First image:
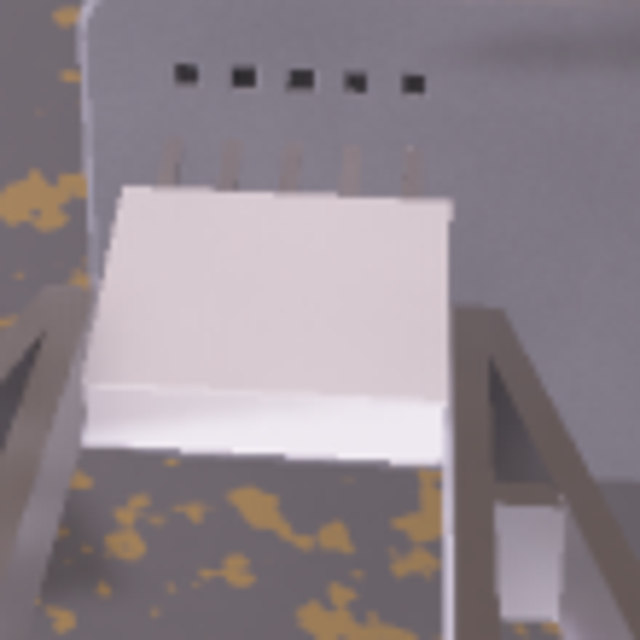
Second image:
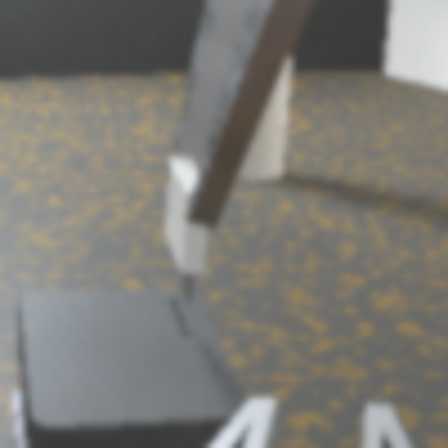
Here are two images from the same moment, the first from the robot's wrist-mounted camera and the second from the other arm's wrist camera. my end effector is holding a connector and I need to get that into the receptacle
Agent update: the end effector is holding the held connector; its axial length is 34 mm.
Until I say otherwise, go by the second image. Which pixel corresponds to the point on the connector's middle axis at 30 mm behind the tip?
[188, 188]

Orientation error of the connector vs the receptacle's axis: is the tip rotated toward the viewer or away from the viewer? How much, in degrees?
0°

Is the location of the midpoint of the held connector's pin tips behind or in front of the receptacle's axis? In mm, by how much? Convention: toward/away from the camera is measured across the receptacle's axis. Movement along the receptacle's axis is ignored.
Behind, 0.1 mm

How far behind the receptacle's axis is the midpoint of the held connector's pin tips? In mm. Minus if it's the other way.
0.1

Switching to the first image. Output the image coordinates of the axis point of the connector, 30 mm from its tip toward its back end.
[267, 385]

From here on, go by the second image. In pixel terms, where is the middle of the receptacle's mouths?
[179, 317]

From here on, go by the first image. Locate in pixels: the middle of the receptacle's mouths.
[301, 81]

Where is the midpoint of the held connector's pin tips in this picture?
[293, 148]

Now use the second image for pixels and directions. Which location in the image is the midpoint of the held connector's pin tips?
[181, 286]

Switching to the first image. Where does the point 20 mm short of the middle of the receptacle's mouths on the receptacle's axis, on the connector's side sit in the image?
[286, 218]

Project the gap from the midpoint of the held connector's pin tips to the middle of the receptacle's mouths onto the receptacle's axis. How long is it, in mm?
10.3 mm

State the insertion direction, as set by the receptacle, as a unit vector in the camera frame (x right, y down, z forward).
[0.09, -0.53, 0.84]

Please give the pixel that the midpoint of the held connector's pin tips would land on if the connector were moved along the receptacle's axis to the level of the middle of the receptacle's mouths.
[300, 81]

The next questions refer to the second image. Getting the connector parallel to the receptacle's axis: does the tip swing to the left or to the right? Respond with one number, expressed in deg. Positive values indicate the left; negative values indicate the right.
0

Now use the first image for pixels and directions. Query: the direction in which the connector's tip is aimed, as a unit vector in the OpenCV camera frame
[0.09, -0.53, 0.84]

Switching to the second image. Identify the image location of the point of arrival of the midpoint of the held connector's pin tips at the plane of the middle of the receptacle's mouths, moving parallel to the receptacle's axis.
[179, 317]

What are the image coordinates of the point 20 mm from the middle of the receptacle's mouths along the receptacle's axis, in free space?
[183, 255]
